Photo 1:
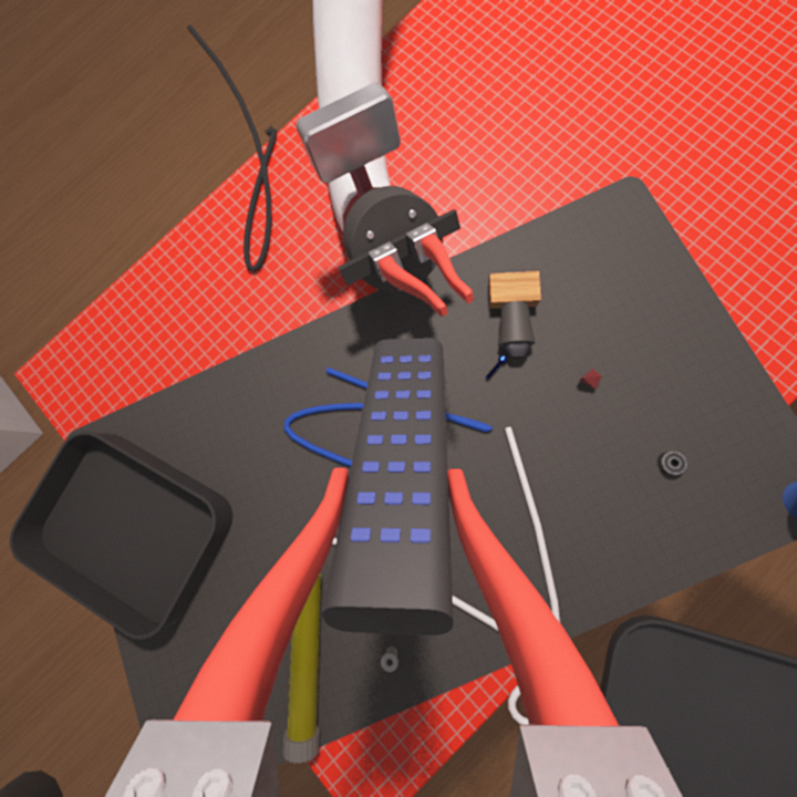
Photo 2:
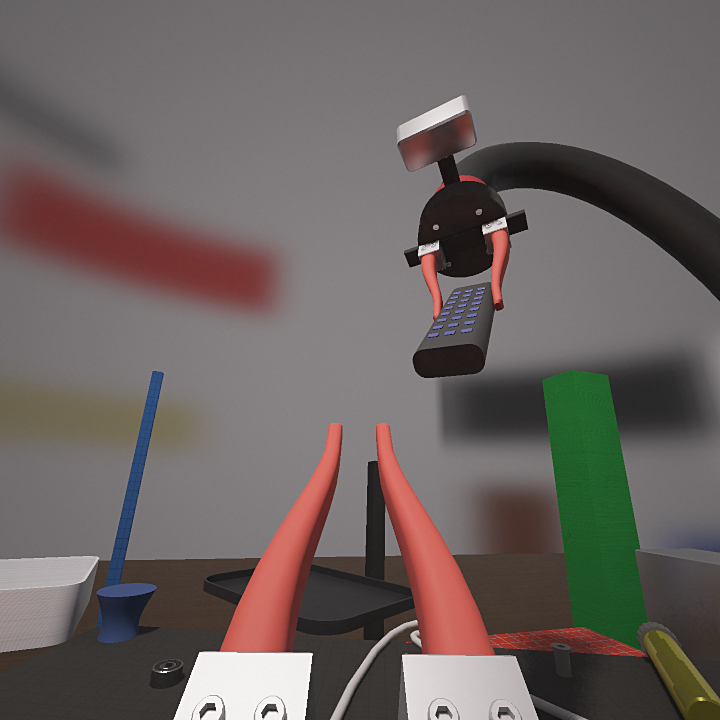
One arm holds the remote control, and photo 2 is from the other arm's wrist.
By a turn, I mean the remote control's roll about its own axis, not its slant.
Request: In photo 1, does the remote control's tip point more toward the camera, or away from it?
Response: away
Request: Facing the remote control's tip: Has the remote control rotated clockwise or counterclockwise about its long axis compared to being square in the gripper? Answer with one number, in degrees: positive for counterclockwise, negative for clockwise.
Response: -5
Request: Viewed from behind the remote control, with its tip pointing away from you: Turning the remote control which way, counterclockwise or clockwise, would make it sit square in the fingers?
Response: clockwise
